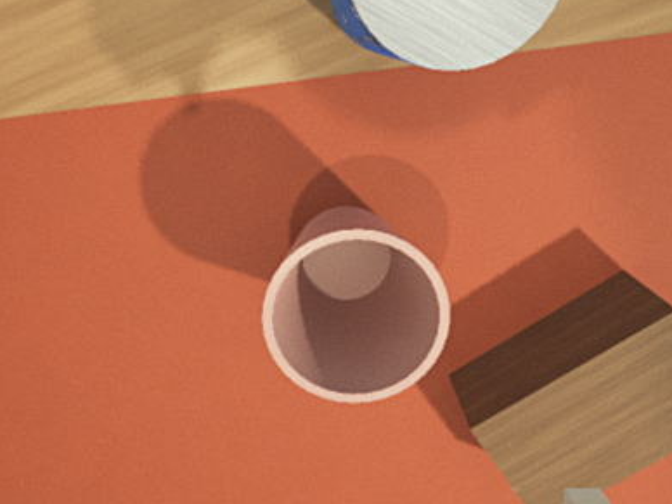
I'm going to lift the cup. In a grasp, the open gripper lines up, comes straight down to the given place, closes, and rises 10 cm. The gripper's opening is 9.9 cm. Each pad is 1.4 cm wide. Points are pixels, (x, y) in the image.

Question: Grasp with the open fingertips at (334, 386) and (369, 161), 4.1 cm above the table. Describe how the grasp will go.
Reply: It's held firmly, and lifts cleanly.
